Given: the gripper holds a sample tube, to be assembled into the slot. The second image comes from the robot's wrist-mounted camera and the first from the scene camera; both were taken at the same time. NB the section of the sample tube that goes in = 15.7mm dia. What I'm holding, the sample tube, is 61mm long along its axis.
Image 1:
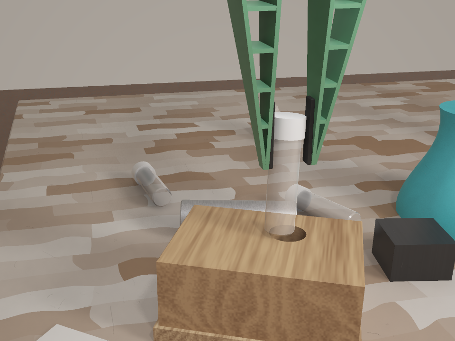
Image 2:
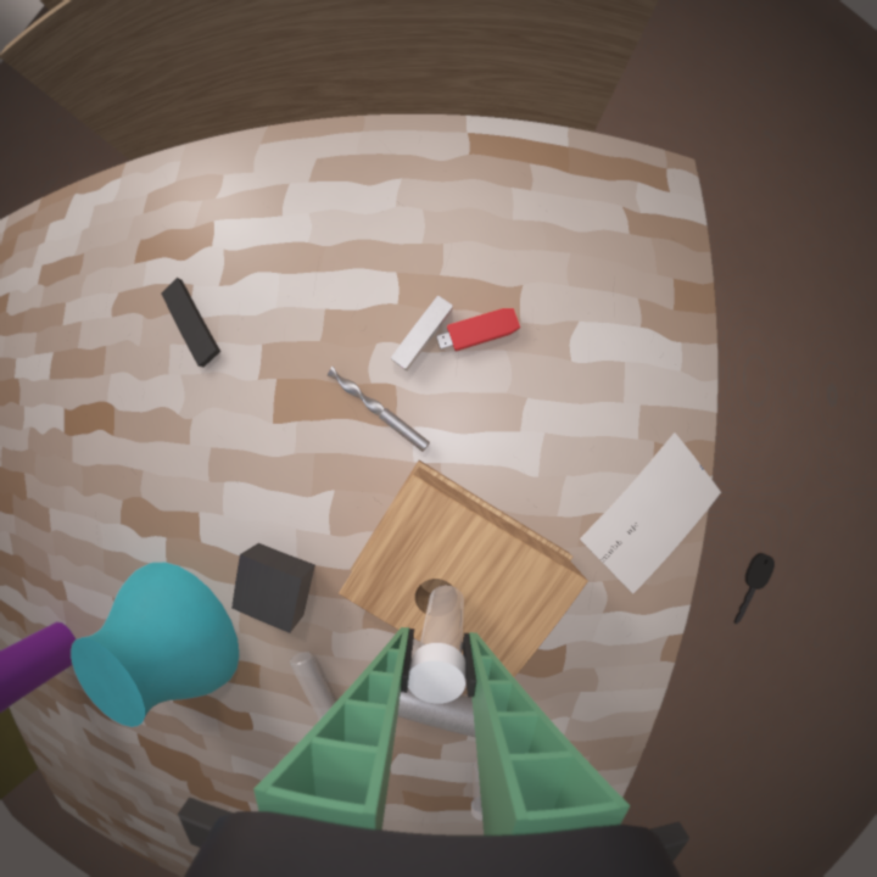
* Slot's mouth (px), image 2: (435, 598)
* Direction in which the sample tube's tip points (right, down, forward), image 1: [-0.04, 0.96, 0.28]

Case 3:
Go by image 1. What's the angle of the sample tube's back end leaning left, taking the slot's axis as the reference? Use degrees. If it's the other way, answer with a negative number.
-1

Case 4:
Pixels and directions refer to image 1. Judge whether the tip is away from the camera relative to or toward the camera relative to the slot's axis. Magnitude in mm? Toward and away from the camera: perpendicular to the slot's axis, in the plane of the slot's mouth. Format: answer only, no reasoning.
Toward, 2 mm
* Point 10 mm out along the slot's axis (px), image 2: (435, 606)
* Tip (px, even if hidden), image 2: (446, 599)

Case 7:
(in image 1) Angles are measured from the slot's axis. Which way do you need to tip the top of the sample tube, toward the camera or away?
toward

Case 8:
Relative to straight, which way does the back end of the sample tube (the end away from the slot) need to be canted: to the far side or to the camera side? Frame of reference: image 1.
Camera side
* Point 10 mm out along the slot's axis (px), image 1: (288, 215)
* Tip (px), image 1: (279, 230)
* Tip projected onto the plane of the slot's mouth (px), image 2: (446, 597)
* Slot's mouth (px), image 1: (287, 233)
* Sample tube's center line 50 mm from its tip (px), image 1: (285, 137)
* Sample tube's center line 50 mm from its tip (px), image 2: (438, 663)
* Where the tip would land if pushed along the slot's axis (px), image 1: (279, 234)

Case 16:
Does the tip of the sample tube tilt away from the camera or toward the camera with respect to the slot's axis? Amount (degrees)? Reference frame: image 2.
Toward, 4°

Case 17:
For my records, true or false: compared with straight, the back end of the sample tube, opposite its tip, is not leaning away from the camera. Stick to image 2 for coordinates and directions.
False

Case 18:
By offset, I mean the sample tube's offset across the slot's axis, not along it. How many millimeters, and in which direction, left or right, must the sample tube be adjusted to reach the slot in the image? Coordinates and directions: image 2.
5 mm, left
